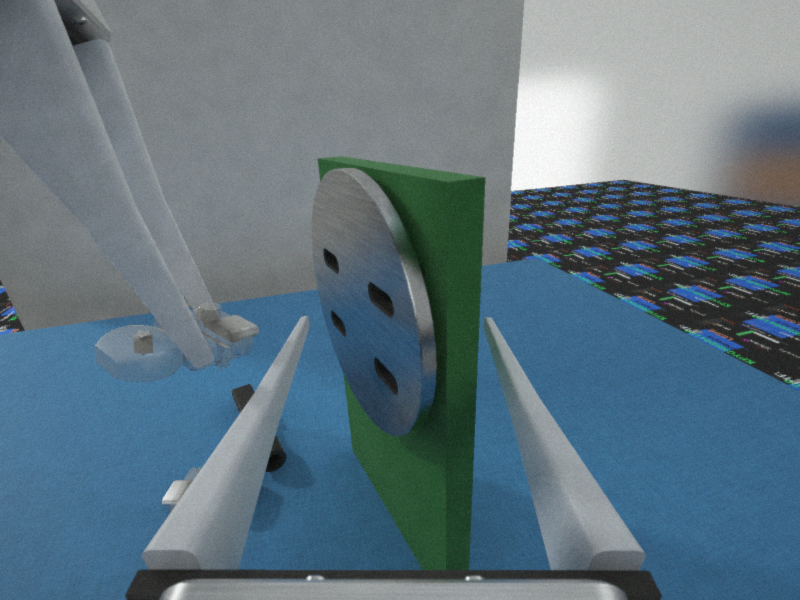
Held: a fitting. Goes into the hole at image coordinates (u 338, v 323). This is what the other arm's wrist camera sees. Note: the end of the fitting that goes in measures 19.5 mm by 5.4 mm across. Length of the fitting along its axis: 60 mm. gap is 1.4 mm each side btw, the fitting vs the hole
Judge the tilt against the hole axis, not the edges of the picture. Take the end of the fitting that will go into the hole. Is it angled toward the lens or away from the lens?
Away from the lens
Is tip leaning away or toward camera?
away
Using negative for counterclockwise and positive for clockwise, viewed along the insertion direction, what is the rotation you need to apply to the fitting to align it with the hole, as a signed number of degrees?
-4°
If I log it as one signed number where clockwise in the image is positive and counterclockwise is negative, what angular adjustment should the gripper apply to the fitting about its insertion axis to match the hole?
-4°
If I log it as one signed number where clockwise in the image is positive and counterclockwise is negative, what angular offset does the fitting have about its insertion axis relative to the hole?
4°
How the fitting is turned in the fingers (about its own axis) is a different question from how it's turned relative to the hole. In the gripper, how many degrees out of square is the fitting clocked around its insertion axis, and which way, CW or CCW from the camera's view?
6° CW
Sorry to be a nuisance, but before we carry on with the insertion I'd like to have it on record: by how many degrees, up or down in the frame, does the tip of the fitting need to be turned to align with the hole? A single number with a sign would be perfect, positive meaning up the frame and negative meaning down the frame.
-2°
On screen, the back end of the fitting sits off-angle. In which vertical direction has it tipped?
Down
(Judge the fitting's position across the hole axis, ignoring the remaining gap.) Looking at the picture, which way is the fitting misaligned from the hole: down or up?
Up
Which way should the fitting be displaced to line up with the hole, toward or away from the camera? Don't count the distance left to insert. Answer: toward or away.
away
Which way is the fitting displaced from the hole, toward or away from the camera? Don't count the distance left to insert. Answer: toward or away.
toward
